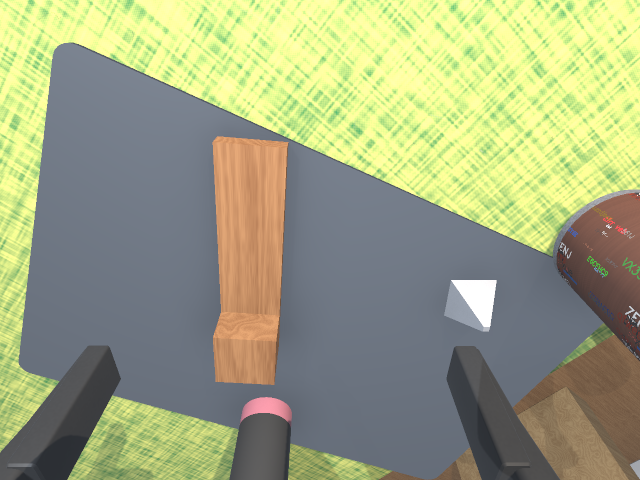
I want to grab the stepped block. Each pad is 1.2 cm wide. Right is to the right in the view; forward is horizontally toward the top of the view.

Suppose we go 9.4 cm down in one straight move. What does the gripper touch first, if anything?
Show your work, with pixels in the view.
Path of the gripper's tip: (283, 362) to (296, 223)
Height above the table: 13.4 cm to 4.0 cm
Nothing is in the way.
Answer: Nothing
